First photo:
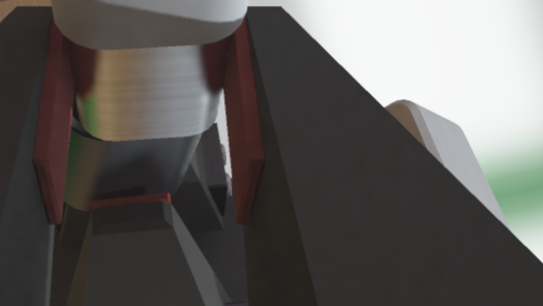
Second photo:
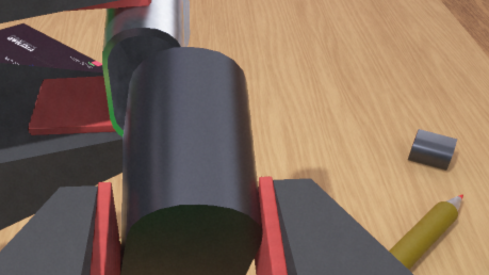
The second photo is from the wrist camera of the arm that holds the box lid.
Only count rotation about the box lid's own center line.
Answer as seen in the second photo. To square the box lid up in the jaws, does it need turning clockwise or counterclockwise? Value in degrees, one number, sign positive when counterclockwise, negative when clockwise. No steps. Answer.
10

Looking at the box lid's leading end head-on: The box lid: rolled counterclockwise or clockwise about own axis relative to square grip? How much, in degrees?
10 deg counterclockwise

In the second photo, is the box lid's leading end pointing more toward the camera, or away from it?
away
